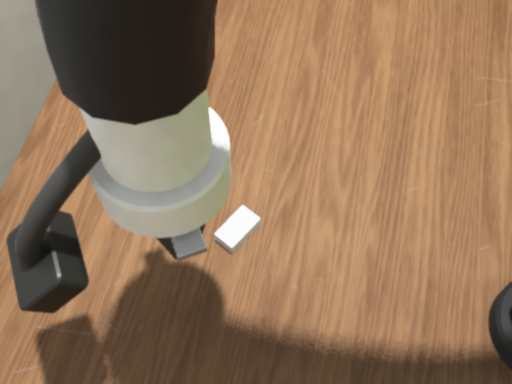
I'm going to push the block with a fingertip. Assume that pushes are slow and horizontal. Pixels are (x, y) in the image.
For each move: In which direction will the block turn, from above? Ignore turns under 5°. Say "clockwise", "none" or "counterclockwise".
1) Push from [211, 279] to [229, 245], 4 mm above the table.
none
